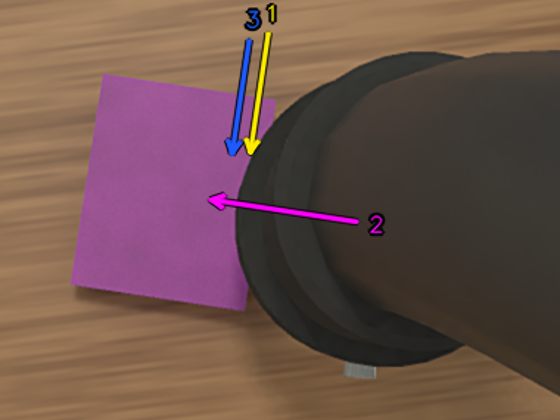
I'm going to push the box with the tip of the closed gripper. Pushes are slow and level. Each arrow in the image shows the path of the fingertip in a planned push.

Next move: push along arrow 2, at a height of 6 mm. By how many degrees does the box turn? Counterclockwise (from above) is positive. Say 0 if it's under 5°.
0
